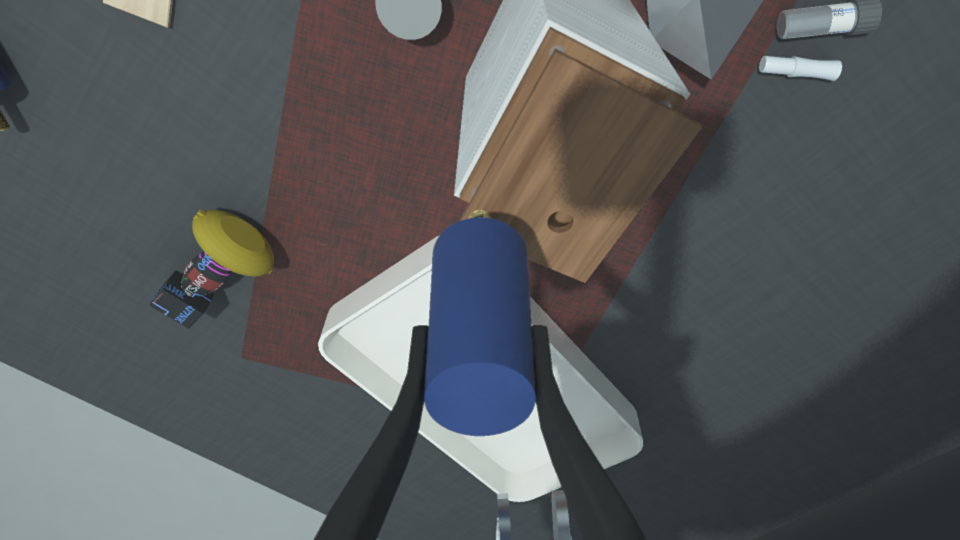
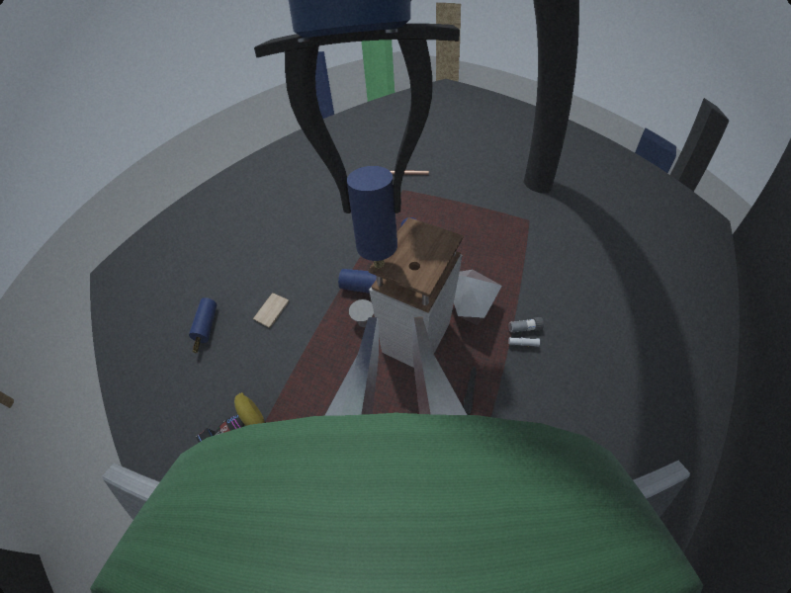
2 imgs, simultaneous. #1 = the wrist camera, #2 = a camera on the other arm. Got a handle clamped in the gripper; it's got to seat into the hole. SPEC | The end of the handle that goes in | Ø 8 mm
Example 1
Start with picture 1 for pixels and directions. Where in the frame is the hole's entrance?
x=560, y=222

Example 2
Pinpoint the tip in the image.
x=480, y=219

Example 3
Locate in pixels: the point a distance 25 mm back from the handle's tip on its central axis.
x=480, y=263

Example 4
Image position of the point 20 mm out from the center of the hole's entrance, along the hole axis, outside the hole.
x=565, y=256

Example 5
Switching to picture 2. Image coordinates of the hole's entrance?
x=414, y=265

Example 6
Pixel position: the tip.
x=379, y=264

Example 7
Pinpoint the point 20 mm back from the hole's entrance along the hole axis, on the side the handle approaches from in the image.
x=414, y=247

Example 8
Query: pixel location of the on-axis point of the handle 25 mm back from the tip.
x=376, y=241

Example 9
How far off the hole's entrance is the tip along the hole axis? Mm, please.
0 mm

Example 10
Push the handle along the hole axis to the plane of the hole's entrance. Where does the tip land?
x=379, y=264

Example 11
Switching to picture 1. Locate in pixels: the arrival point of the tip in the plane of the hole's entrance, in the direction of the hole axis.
x=480, y=218

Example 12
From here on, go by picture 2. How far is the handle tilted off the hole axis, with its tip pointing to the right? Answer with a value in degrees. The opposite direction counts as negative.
-1

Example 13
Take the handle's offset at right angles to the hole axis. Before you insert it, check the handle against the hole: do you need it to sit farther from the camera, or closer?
Closer

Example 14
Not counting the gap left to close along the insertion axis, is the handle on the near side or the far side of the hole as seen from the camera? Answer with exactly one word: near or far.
far

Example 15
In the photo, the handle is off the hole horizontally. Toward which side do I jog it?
The right side

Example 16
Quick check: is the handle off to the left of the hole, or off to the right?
It's off to the left.

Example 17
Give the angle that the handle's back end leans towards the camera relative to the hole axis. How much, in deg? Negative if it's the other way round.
1
